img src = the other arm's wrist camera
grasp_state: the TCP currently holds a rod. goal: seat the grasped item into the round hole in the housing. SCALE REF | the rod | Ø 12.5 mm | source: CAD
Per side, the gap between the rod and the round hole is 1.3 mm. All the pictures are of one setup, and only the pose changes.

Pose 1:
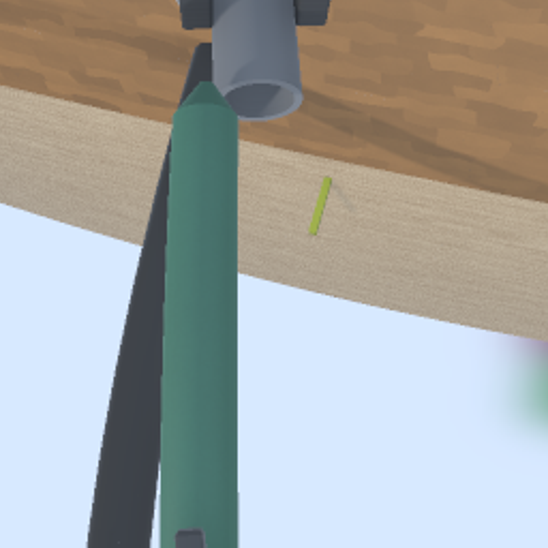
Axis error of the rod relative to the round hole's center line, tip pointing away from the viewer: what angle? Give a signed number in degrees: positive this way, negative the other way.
1

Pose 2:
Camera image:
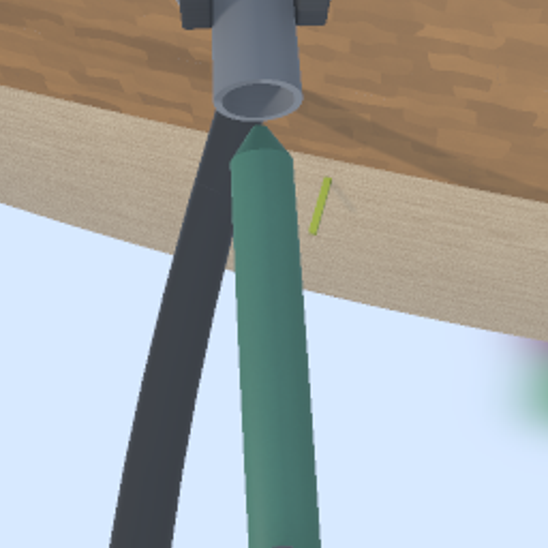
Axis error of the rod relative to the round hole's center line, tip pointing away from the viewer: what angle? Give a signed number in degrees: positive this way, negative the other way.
0

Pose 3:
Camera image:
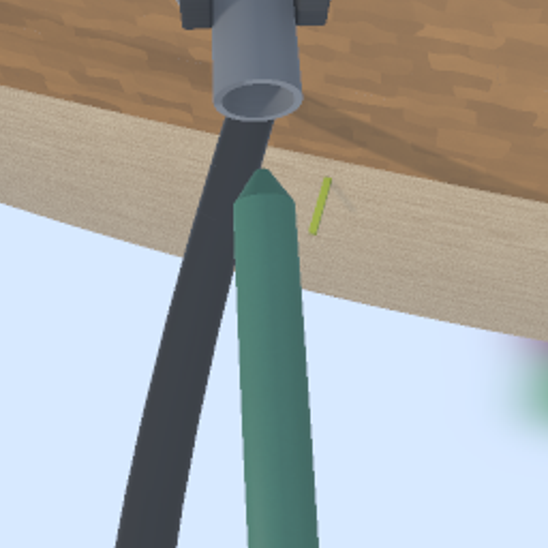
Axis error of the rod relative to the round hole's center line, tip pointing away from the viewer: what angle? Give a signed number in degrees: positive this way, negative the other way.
2

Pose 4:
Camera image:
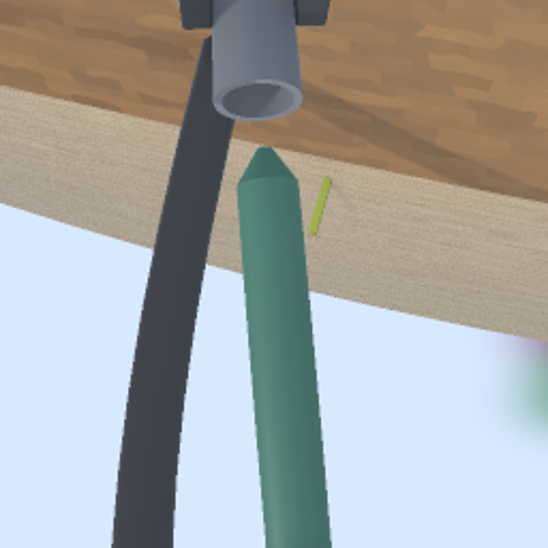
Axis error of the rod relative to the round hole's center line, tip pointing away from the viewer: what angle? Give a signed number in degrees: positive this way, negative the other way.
-9

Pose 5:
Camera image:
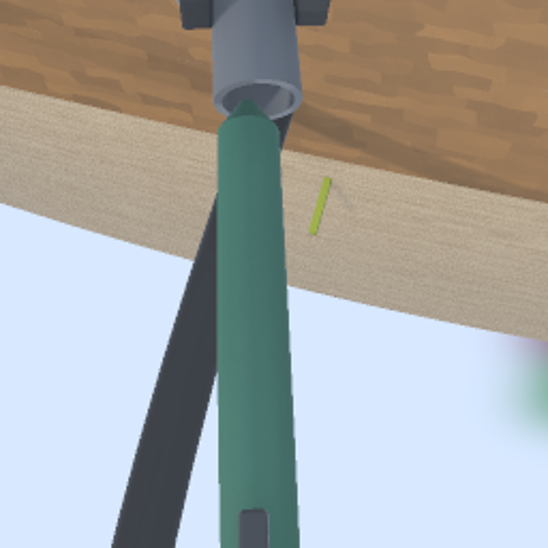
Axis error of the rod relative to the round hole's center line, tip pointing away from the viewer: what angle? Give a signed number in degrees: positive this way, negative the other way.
8

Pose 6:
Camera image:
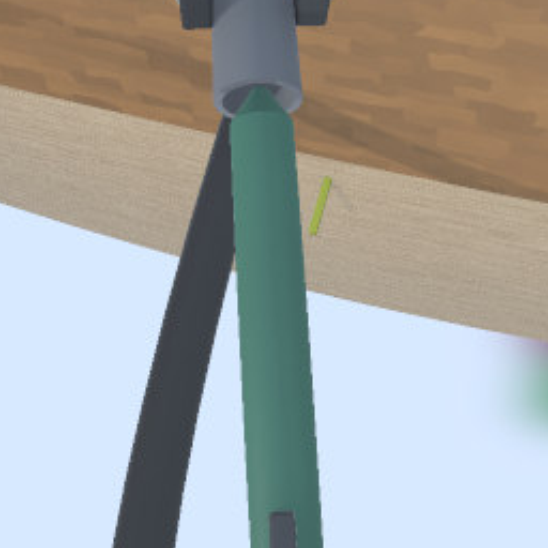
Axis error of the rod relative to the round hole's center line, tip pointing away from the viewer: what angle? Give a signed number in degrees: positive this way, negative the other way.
-3

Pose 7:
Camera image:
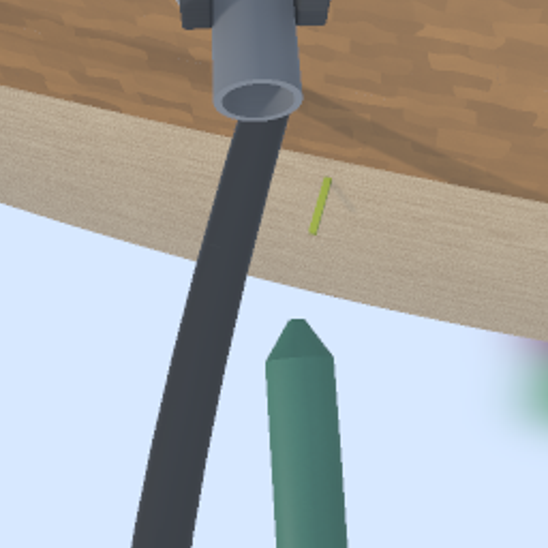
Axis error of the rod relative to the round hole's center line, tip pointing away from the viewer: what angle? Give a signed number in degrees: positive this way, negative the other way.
-2

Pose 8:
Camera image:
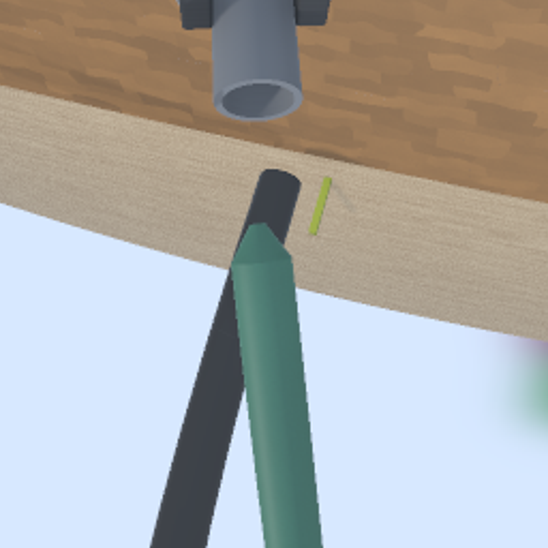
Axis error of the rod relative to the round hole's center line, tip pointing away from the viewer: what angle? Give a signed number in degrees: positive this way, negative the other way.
-20
